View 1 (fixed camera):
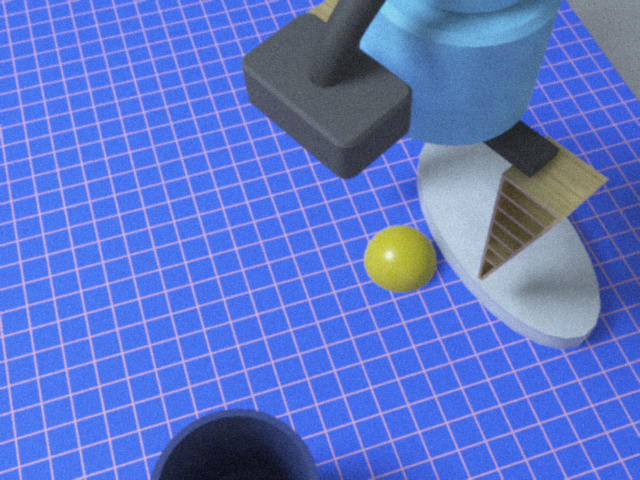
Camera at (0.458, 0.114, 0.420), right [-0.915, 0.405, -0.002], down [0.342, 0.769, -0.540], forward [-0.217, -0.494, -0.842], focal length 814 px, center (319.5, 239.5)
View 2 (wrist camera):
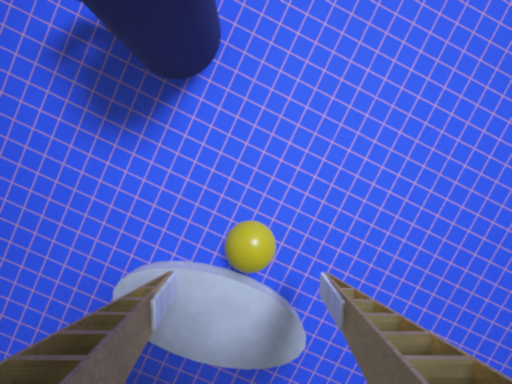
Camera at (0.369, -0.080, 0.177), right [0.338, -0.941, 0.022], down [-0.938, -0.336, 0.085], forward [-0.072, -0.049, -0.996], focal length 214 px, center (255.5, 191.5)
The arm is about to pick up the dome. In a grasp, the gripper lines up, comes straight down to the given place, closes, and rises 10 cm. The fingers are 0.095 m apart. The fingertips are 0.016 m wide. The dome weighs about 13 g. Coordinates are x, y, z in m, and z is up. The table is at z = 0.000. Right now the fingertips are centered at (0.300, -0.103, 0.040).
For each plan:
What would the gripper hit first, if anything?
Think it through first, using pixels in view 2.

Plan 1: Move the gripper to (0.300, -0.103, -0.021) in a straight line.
Path of the gripper's tip: (249, 283) to (249, 250)
Height above the table: 0.040 m to -0.021 m
After 0.027 m, a finger hits the oval block at (188, 269).
Answer: The oval block
